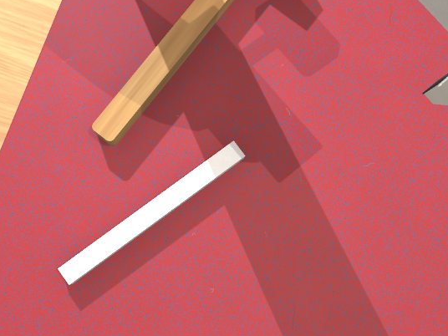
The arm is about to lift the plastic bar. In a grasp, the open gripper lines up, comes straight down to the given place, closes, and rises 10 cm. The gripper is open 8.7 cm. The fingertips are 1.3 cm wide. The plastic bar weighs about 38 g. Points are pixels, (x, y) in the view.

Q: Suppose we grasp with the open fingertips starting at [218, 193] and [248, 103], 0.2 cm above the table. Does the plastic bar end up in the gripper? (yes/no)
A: no
